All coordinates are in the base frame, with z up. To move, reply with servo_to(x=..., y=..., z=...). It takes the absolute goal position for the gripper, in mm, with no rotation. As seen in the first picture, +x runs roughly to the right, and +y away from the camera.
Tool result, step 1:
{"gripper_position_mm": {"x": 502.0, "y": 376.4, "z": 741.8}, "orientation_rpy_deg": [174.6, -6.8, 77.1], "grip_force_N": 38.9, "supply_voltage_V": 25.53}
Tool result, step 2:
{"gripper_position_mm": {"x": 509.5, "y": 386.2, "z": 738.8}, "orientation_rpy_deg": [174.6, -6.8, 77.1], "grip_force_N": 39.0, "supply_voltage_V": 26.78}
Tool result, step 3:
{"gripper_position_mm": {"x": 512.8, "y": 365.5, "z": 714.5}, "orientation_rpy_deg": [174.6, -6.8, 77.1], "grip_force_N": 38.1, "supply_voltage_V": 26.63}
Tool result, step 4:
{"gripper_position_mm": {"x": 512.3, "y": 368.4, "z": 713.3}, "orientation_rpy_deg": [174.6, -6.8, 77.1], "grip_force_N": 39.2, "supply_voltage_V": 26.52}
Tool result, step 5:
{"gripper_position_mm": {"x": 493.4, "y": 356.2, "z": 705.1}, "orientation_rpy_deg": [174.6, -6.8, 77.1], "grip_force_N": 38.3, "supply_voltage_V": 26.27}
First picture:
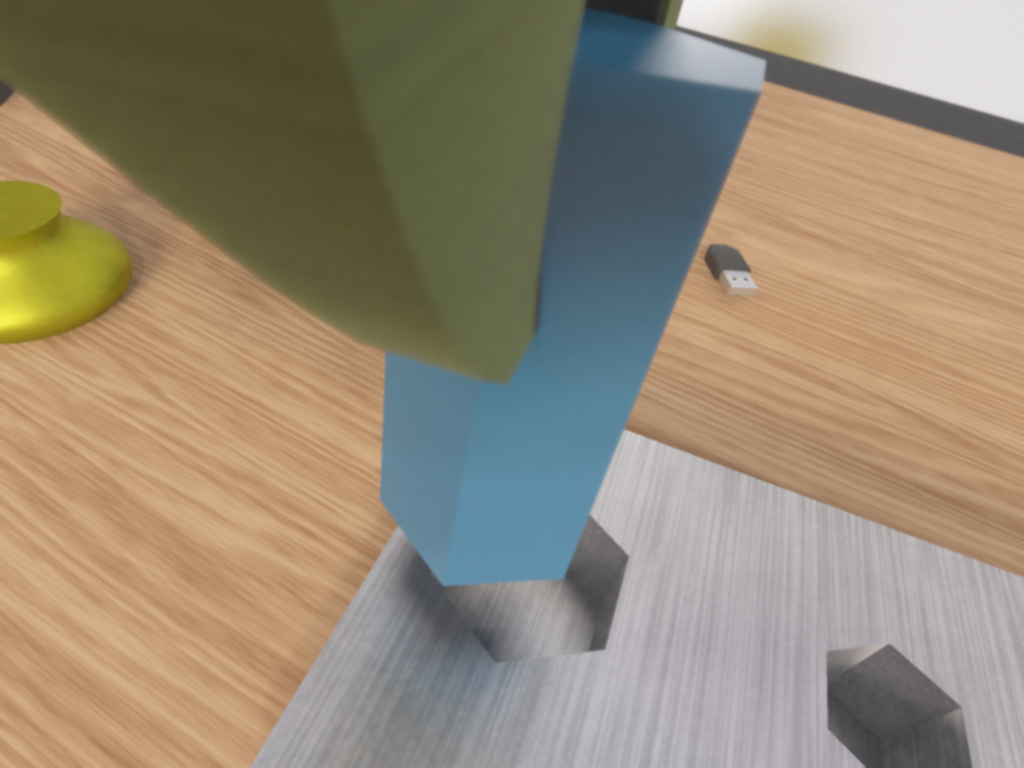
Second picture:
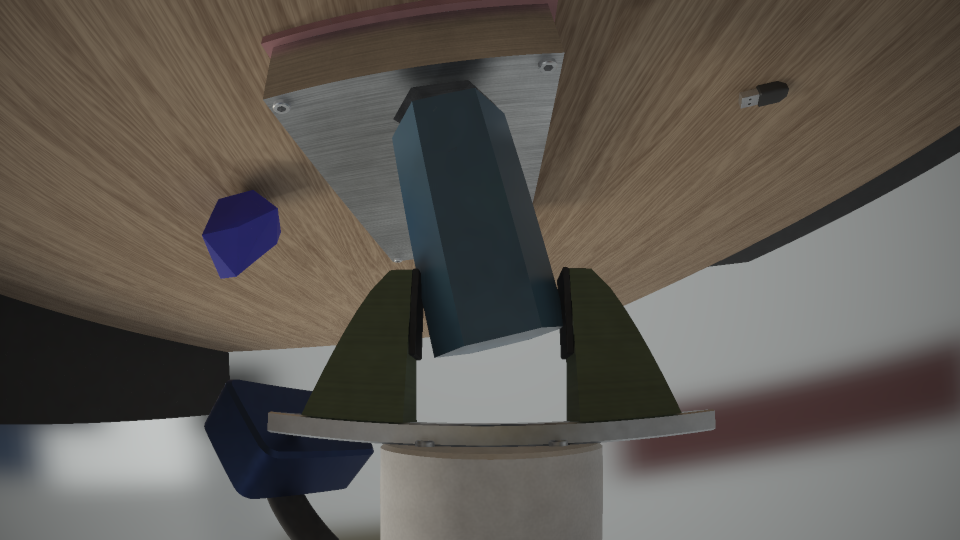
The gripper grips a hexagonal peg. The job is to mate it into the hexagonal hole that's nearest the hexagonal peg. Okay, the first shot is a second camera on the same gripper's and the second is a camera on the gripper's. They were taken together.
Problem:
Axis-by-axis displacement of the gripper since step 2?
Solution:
{"x": -16.1, "y": -30.0, "z": -33.7}
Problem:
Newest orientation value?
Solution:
[174.6, -6.8, 77.1]
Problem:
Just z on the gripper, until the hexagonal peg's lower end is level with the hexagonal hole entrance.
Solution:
servo_to(x=493.4, y=356.2, z=690.7)
